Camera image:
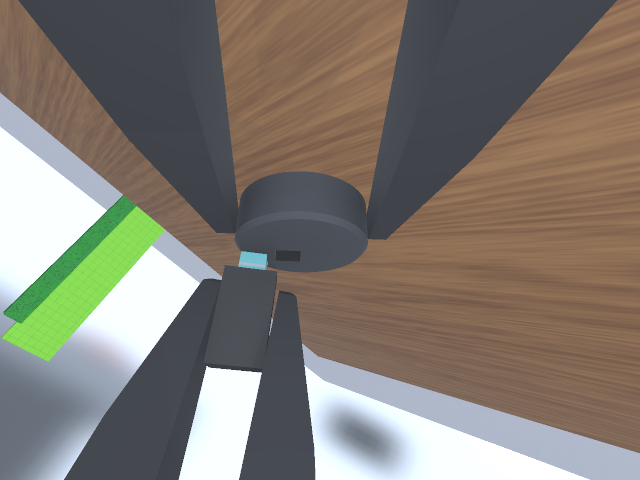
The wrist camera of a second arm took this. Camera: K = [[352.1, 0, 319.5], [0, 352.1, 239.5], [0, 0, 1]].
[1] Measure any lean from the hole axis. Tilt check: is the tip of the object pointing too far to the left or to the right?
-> right
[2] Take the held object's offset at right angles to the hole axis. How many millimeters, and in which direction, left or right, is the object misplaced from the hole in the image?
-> 11.5 mm, left
